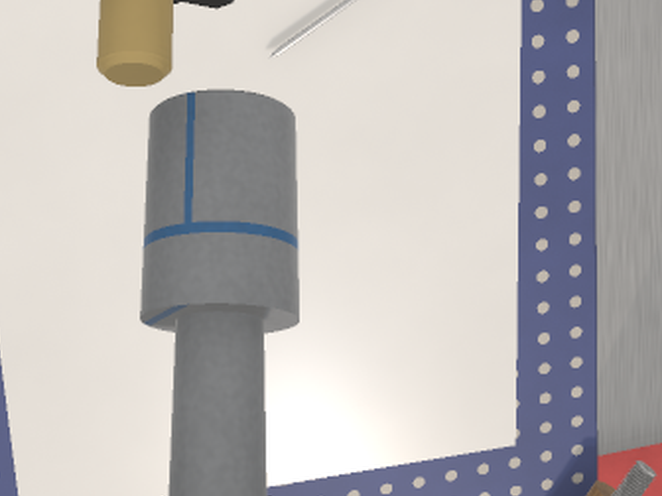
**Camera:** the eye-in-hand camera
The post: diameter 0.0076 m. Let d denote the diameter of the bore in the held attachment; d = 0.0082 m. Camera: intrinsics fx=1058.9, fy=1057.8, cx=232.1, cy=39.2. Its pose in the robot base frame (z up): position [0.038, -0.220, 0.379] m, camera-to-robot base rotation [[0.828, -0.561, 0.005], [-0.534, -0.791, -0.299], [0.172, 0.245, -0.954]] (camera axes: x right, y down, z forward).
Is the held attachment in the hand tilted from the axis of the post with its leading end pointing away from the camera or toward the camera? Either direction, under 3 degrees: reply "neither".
neither
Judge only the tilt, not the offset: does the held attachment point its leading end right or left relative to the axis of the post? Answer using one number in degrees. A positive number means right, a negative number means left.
1.0
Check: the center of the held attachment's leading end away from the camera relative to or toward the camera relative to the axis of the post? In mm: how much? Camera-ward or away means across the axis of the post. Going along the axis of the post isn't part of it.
away, 8.6 mm
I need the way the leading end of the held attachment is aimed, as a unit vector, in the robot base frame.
[0.51, 0.57, -0.64]
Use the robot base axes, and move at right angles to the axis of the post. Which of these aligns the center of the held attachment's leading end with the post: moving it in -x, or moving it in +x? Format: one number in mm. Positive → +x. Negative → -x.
-5.1
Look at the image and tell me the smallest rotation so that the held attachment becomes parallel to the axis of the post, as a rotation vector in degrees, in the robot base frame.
[0, 1, 1]
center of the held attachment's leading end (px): (222, 117)
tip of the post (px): (134, 75)
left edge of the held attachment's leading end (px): (149, 115)
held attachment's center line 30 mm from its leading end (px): (218, 409)
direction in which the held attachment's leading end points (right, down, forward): [0.01, -0.90, 0.44]
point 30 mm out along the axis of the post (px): (123, 385)
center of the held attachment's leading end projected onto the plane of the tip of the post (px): (222, 109)
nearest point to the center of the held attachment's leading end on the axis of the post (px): (133, 83)
